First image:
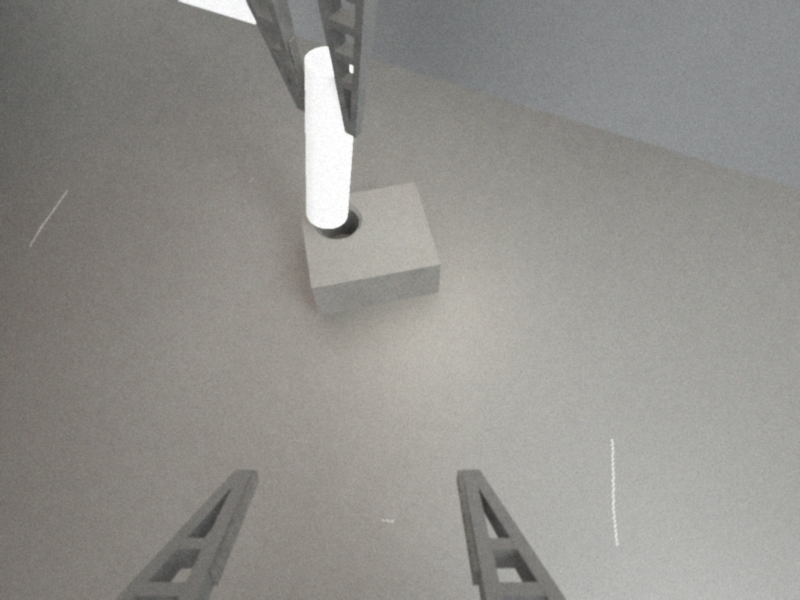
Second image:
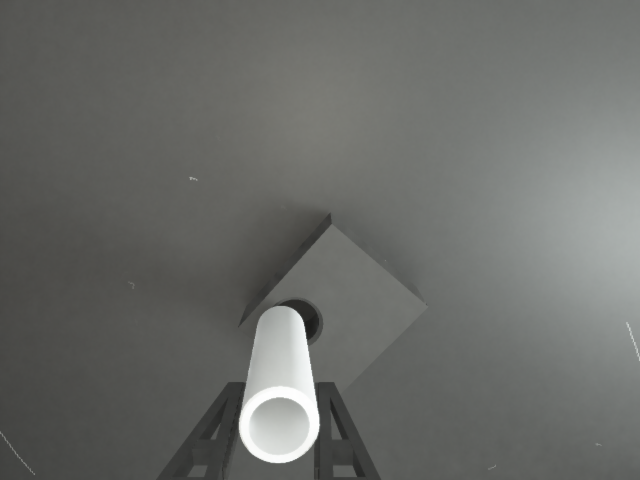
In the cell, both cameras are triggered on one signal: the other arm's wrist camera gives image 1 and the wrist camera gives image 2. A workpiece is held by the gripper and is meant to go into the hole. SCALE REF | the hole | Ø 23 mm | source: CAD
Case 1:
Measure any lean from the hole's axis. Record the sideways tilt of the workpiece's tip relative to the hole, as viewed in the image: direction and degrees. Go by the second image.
Left, 3.1°

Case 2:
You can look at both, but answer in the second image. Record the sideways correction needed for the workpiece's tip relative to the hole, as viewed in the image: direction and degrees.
Right, 3.1°

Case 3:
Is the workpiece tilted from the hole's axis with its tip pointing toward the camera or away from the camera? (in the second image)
away

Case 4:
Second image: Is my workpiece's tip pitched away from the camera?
Yes.

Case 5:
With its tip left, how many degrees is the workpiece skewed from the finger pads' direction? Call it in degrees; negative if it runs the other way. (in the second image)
4.3

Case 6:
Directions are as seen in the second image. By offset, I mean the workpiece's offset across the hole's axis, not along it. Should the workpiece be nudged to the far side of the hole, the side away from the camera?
No
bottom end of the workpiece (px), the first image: x=326, y=213
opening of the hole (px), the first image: x=338, y=220
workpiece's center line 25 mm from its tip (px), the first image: x=328, y=178
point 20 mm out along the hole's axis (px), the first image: x=333, y=195
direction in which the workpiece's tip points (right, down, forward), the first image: [-0.13, 0.59, 0.79]
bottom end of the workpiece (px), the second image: x=280, y=328
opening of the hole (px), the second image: x=294, y=323
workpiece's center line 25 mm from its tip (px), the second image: x=280, y=346
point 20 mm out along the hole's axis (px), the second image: x=292, y=343
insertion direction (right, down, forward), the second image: [0.00, -0.25, 0.97]
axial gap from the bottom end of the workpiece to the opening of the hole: 0.0028 m
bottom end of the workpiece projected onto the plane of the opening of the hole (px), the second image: x=281, y=326
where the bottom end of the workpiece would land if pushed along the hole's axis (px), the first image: x=327, y=217

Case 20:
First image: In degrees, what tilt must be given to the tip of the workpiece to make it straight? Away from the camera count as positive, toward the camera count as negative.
+2.3°

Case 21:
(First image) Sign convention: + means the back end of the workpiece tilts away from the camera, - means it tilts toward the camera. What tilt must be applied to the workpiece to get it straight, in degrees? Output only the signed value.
-2.3
